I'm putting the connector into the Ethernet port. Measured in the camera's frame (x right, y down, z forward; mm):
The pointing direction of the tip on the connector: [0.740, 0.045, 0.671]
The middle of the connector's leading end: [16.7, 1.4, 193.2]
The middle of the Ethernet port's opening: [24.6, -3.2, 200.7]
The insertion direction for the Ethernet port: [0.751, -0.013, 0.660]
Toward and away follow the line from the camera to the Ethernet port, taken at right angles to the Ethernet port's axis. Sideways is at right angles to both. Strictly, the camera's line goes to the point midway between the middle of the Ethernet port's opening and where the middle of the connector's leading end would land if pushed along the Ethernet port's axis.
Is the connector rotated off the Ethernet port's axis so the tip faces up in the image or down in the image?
Down
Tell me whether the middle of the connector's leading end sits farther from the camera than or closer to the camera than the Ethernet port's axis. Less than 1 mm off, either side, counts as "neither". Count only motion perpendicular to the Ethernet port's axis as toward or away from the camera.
neither
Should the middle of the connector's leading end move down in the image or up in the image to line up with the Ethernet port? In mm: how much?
Up, 4.5 mm
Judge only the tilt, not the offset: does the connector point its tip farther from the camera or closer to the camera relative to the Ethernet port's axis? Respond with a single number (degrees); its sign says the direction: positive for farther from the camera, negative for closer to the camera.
+1
